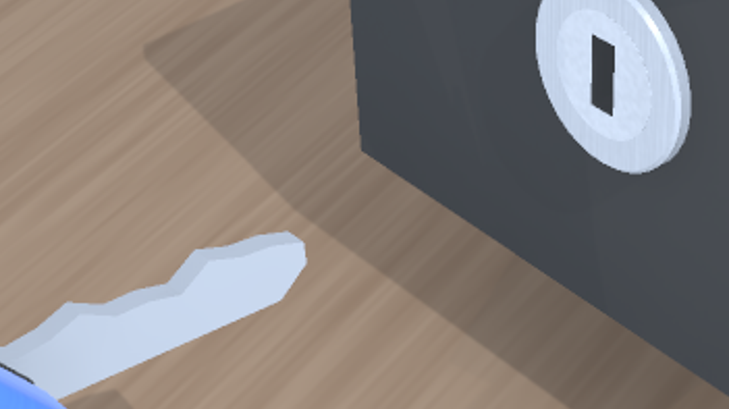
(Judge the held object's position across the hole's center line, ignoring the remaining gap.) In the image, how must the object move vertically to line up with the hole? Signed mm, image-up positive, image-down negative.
+1 mm

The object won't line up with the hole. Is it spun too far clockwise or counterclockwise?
It's spun 6° too far counterclockwise.

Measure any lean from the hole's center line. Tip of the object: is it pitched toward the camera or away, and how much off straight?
Toward, 2°

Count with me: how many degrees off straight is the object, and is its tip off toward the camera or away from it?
2 degrees, toward the camera.

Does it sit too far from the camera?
No.

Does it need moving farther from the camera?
Yes.

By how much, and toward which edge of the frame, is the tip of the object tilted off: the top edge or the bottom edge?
3° toward the bottom edge
